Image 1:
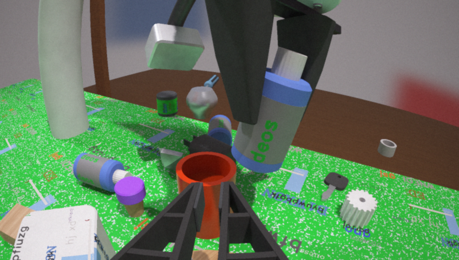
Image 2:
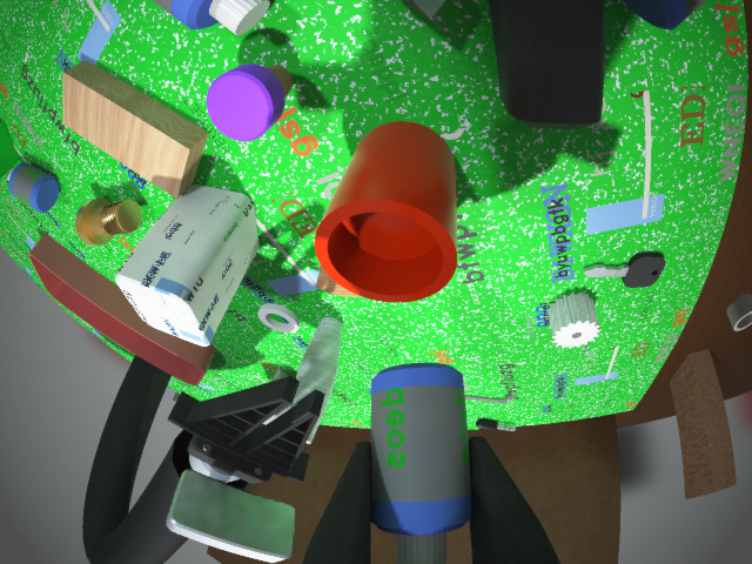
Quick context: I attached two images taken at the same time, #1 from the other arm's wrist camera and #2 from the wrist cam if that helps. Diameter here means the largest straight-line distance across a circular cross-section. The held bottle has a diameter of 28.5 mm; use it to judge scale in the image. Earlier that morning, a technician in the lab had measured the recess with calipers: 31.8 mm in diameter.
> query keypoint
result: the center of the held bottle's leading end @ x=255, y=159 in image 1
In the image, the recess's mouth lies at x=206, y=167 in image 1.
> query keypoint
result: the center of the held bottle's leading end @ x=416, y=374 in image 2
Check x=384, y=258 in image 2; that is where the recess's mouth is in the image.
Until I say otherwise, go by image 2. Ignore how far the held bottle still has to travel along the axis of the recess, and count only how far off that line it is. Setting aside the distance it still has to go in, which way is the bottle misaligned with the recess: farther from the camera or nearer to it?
Farther
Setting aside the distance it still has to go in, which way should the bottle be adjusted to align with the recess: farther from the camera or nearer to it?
Nearer
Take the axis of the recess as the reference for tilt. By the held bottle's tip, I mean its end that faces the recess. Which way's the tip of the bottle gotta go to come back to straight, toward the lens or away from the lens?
Away
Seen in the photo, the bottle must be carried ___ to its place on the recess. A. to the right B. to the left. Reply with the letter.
B
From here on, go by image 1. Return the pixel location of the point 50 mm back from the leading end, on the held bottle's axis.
x=286, y=70
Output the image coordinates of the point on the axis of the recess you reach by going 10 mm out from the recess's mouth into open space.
x=205, y=153
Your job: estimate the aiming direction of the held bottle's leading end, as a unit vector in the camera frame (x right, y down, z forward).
[-0.24, 0.87, 0.44]
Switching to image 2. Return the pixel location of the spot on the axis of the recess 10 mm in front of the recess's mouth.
x=377, y=287
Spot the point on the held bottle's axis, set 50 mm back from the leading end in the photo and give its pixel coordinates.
x=421, y=534
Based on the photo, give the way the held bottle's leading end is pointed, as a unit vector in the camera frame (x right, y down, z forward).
[0.00, -0.85, 0.53]
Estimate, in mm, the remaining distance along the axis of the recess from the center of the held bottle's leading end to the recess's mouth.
18.1 mm
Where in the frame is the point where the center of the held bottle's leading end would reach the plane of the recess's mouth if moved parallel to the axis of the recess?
x=422, y=326
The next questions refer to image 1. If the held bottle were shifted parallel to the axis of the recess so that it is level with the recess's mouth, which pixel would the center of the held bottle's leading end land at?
x=252, y=185
